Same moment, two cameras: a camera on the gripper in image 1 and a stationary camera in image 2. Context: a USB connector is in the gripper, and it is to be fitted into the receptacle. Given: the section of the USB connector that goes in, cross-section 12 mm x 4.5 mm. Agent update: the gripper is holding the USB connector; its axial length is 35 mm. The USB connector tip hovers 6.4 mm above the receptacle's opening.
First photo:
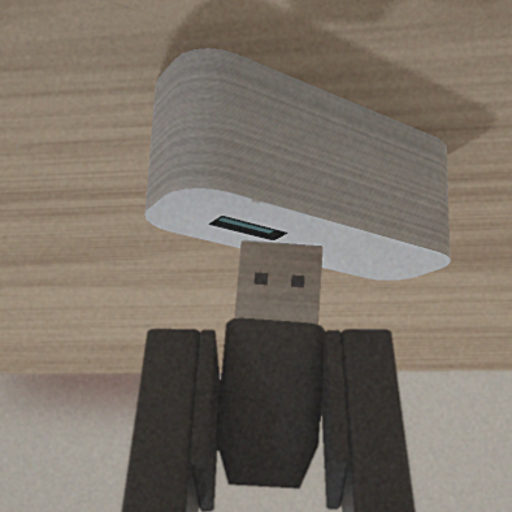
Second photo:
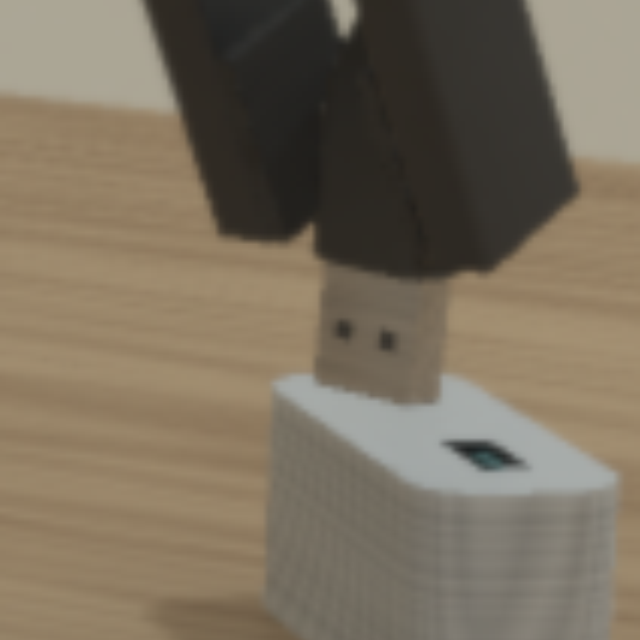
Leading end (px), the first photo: (282, 247)
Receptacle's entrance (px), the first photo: (248, 228)
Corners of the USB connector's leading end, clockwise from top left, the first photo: (241, 238), (323, 245), (321, 254), (242, 248)
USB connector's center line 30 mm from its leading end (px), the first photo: (266, 452)
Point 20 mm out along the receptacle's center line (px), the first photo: (243, 348)
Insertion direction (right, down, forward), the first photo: [0.02, -0.97, 0.23]
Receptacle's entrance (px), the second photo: (485, 454)
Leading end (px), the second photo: (375, 393)
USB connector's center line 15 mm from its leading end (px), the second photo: (390, 233)
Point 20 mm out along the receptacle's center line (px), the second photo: (496, 243)
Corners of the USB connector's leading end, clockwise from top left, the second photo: (311, 383), (343, 378), (440, 402), (409, 408)
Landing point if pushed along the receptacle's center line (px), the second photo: (373, 460)
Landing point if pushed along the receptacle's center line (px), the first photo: (283, 206)

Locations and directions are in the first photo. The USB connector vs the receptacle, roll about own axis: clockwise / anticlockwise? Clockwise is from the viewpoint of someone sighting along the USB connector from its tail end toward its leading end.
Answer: Anticlockwise

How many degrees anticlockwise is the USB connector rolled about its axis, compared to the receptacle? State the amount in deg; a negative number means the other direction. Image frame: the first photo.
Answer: 31

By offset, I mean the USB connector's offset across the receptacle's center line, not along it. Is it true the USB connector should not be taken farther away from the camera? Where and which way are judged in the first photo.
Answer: No

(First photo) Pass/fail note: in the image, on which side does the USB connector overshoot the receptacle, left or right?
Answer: Right

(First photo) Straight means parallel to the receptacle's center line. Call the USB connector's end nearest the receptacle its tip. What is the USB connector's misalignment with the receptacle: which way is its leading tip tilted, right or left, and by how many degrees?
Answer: Right, 2 degrees

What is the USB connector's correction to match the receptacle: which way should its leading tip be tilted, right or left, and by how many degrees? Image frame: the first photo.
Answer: Left, 2 degrees
